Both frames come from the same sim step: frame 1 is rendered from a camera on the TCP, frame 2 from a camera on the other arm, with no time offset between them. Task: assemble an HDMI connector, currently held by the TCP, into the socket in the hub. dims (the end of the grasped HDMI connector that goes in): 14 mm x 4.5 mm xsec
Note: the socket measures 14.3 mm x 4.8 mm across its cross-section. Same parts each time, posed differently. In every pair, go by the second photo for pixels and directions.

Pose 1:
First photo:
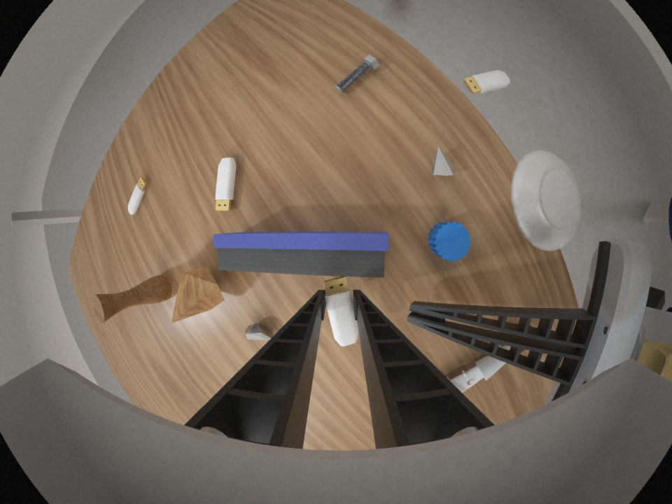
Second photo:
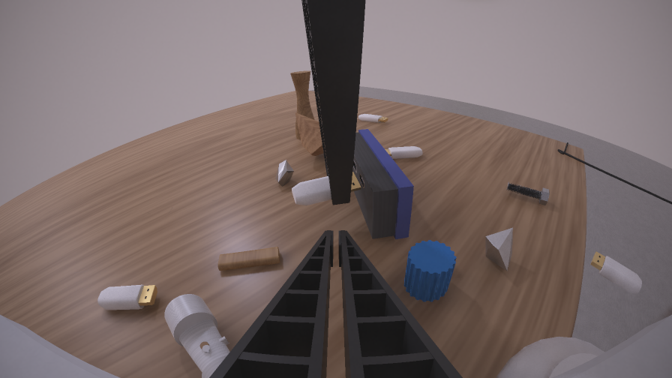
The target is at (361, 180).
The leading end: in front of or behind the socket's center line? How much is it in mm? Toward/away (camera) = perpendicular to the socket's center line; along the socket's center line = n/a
in front, 0.1 mm

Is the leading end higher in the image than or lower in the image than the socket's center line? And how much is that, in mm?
0.0 mm

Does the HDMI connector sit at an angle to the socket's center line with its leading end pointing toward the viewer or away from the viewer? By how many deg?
away, 11°

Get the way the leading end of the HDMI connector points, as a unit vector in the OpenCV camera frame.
[0.94, -0.22, 0.27]

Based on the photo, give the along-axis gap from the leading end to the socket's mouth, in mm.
3.4 mm

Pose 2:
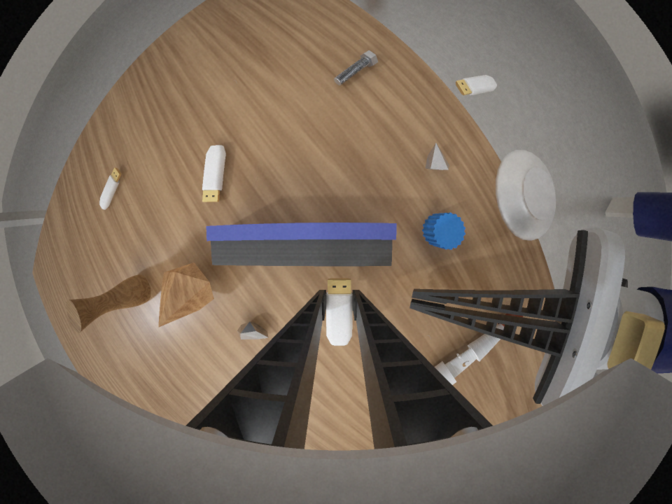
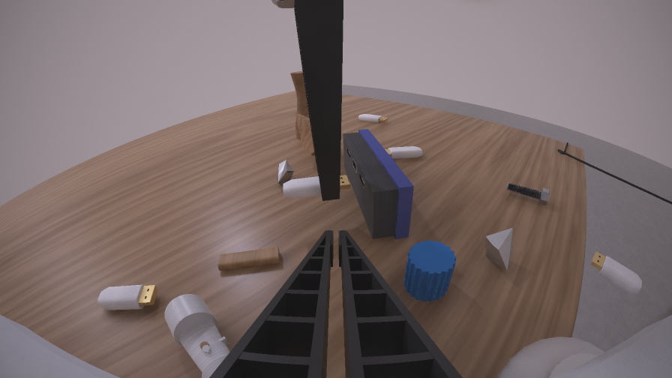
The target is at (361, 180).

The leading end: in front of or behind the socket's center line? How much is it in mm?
0.0 mm

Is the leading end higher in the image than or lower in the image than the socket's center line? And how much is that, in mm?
0.0 mm

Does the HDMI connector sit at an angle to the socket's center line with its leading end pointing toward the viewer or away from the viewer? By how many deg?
0°

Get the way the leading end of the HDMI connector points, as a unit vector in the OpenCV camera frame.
[0.99, -0.12, 0.09]

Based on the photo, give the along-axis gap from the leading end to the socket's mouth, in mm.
9.3 mm

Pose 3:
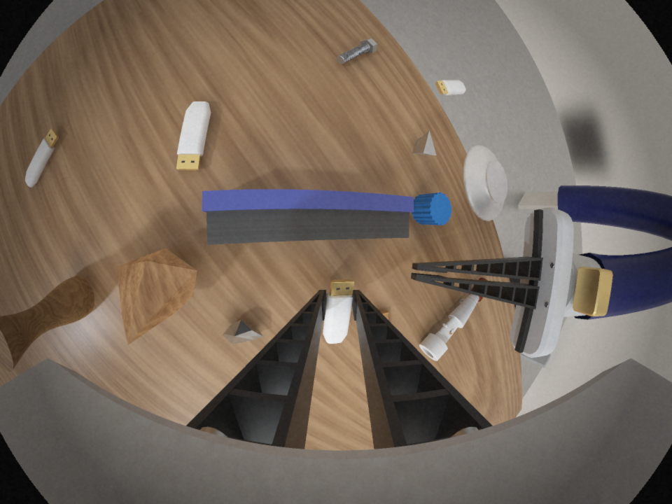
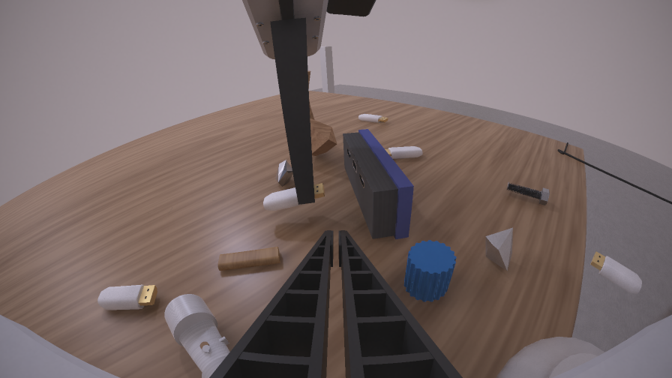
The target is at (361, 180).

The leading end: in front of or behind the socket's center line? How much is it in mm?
behind, 9.4 mm

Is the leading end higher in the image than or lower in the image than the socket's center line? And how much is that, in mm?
lower, 3.5 mm

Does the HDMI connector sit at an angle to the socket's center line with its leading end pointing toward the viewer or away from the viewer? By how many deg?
toward, 8°

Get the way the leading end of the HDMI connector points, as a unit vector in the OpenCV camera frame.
[0.97, -0.22, -0.04]

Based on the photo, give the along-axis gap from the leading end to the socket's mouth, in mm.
26.1 mm

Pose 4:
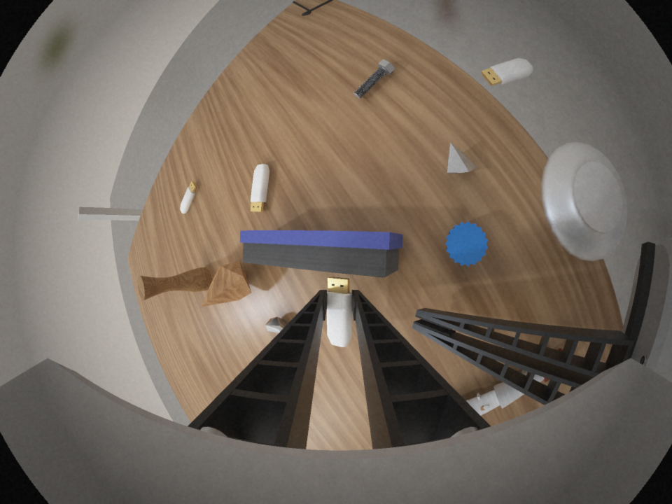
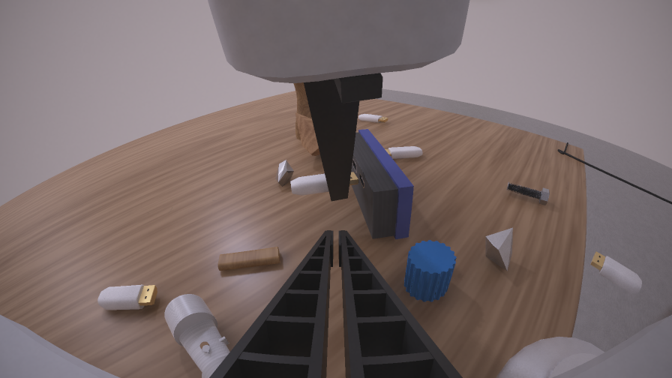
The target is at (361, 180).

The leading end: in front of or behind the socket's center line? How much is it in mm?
in front, 1.0 mm

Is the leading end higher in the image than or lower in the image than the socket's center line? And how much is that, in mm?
higher, 2.0 mm

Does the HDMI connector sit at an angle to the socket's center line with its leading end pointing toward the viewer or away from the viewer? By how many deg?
away, 2°

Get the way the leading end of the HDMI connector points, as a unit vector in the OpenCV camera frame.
[0.98, -0.14, 0.12]

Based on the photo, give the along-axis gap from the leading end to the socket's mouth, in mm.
3.8 mm

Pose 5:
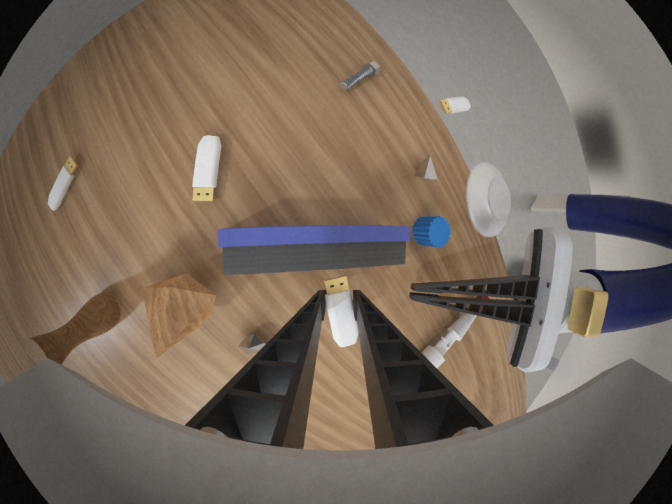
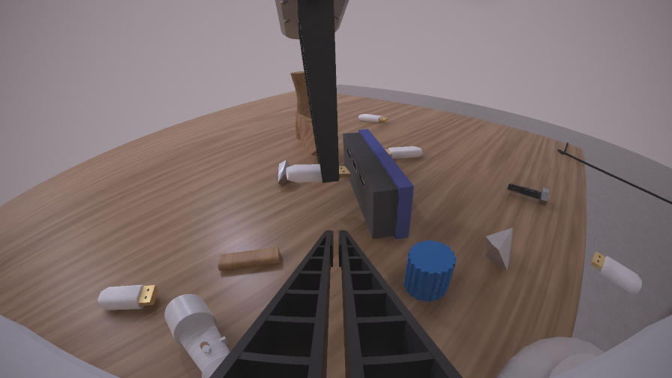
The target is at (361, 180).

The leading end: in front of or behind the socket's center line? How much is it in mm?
behind, 13.7 mm

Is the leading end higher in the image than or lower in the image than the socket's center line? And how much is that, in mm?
higher, 6.9 mm

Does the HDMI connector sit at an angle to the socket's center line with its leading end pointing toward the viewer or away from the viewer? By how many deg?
away, 12°

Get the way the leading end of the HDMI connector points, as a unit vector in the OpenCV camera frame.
[0.95, -0.03, 0.30]

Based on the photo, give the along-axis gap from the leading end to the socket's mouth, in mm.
7.2 mm

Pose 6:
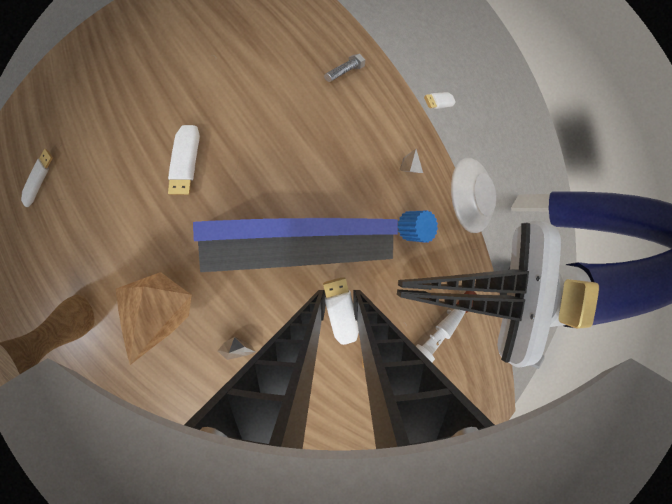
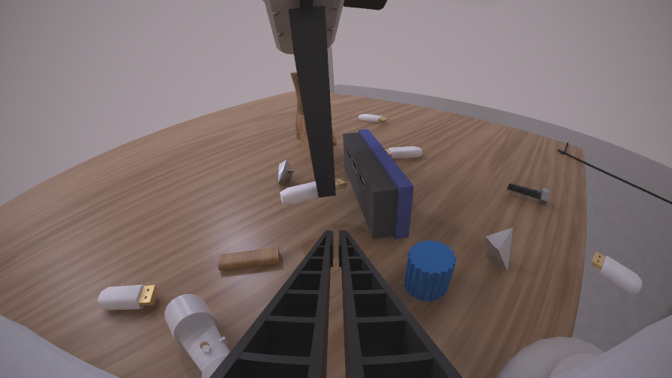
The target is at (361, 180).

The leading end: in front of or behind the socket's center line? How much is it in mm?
behind, 5.8 mm

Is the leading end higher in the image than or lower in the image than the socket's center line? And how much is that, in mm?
lower, 0.3 mm

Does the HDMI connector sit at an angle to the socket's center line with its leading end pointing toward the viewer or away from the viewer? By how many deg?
away, 12°

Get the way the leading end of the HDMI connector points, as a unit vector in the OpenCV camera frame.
[0.93, -0.22, 0.29]

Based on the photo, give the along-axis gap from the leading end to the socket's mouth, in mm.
12.3 mm
